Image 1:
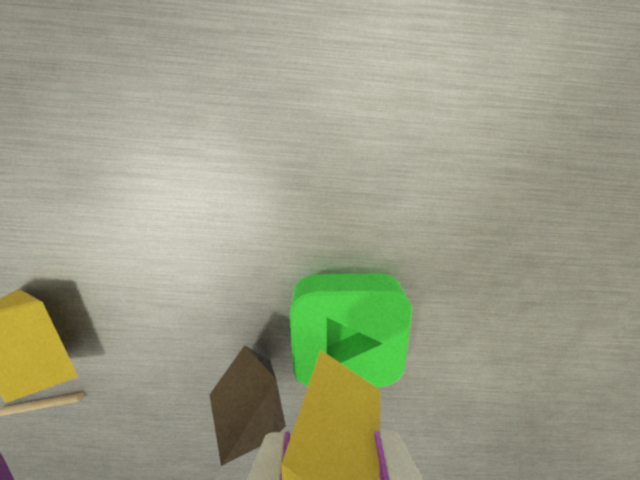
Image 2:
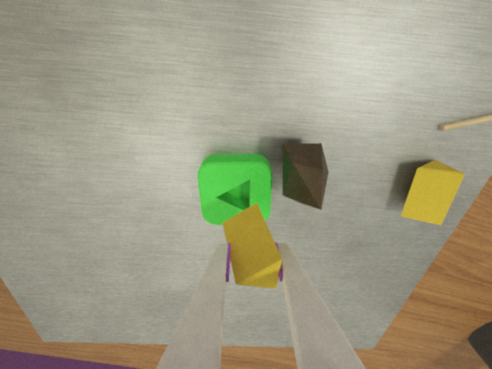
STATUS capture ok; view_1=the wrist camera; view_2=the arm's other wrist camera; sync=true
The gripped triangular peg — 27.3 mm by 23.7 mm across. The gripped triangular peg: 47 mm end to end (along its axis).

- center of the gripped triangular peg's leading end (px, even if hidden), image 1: [340, 381]
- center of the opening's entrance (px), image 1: [345, 344]
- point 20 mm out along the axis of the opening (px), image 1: [350, 378]
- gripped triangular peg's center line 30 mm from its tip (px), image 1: [325, 453]
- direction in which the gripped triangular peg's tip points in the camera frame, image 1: [0.21, -0.24, 0.95]
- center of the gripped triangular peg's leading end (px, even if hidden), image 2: [244, 218]
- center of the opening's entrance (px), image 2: [238, 197]
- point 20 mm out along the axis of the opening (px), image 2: [238, 212]
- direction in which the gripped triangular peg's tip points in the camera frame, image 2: [-0.24, -0.57, 0.79]
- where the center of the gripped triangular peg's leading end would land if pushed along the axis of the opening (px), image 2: [244, 199]
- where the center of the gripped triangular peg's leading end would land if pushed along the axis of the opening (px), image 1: [336, 340]
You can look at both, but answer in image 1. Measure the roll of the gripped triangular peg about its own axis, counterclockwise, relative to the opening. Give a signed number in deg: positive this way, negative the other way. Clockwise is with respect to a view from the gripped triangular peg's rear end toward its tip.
-0.6
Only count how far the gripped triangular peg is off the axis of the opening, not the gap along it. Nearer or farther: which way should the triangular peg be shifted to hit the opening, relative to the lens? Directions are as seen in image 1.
Farther
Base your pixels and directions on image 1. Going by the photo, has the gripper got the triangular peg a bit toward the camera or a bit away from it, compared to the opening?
A bit toward the camera, 3 mm.
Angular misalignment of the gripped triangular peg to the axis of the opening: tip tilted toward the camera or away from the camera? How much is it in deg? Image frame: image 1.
away, 8.7°
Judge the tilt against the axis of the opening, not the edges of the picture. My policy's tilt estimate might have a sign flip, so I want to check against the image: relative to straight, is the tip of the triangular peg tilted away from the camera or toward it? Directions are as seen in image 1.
The tip is tilted away from the camera.
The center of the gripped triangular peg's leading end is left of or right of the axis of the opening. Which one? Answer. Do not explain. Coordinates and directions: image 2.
right
